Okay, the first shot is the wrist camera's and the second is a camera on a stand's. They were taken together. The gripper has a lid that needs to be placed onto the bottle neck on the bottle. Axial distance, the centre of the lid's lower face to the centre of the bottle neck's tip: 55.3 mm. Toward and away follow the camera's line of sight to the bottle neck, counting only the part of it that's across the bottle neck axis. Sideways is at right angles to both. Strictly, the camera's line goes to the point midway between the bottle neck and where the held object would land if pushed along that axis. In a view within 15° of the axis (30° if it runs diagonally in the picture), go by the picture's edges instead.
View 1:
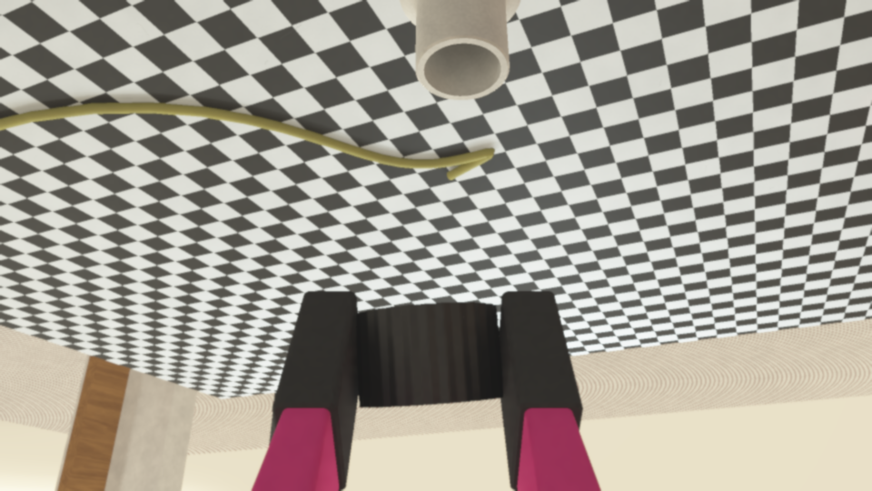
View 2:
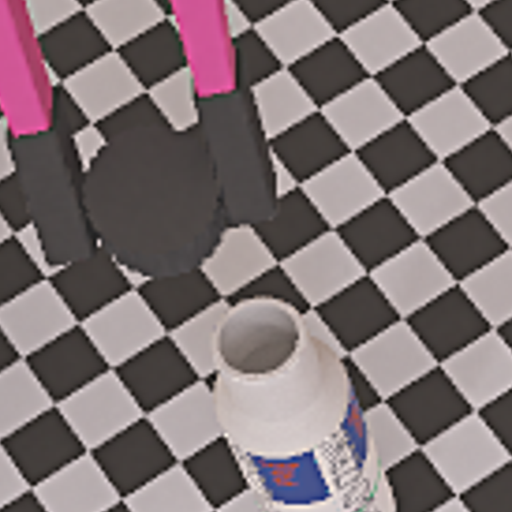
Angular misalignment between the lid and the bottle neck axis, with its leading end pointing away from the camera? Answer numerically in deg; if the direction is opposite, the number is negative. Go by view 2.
15.9
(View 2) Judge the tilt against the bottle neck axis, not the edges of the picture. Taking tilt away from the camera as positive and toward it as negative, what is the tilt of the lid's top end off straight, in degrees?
-15.9°
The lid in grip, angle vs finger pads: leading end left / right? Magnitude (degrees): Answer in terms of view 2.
3.9° left
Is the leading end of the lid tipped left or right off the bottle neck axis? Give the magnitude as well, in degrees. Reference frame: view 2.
0.5° left
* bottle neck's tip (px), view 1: (462, 71)
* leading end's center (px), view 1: (426, 311)
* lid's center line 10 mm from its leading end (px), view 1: (429, 367)
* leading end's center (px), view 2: (161, 214)
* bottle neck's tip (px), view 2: (258, 339)
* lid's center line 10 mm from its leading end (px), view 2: (155, 198)
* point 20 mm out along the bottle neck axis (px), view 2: (238, 292)
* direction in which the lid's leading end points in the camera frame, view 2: [-0.07, 0.21, 0.97]
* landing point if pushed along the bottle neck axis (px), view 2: (223, 349)
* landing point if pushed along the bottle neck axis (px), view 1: (427, 73)
